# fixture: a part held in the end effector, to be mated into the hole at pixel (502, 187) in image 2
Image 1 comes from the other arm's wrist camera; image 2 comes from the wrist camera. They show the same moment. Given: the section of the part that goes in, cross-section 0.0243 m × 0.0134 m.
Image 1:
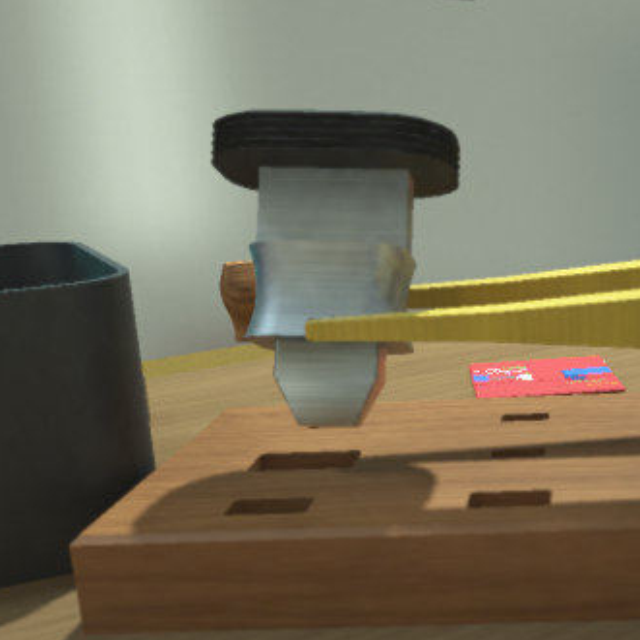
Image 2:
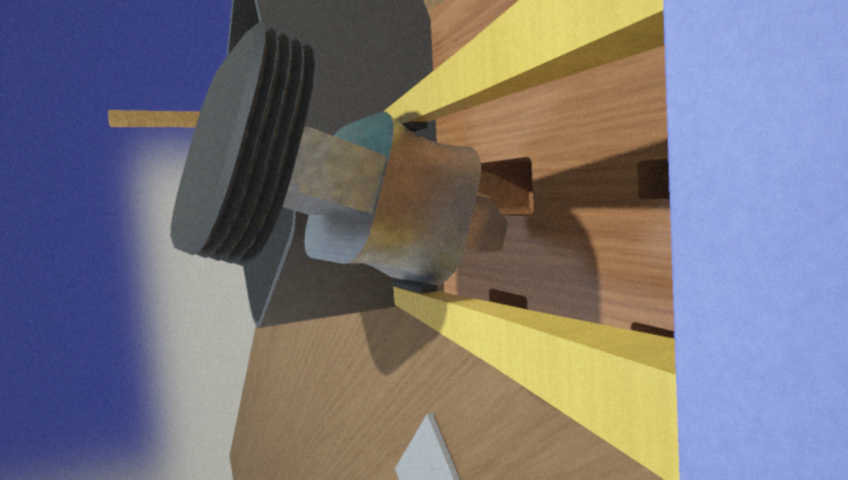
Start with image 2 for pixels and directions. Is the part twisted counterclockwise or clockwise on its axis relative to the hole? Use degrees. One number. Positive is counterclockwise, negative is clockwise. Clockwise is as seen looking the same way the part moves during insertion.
1.3
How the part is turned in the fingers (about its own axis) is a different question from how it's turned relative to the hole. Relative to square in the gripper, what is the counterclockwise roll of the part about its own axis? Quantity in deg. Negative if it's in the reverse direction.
-0.7
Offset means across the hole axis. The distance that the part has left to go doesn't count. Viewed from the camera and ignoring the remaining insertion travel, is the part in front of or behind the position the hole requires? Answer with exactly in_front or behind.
in_front
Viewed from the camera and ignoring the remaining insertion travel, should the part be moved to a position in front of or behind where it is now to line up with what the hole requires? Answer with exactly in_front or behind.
behind
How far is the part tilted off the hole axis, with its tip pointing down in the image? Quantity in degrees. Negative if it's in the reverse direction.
18.9
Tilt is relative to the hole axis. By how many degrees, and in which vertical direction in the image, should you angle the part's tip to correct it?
18.9° up
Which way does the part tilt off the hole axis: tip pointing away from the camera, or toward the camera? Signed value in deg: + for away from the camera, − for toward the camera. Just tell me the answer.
4.4
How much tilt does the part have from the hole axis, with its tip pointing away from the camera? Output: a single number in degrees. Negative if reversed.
4.4
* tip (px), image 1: (328, 426)
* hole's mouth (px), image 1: (305, 460)
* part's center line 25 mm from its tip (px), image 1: (332, 320)
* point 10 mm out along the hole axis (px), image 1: (301, 421)
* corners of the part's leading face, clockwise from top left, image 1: (297, 424), (354, 426), (359, 428), (303, 426)
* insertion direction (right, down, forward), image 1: [0.04, 0.96, 0.26]
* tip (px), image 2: (488, 235)
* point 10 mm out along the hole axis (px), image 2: (472, 189)
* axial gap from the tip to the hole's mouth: 11.6 mm
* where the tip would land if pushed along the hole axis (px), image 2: (525, 231)
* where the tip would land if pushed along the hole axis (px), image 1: (333, 473)
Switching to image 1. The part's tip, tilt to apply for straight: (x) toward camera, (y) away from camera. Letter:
y
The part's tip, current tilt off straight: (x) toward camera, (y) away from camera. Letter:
x
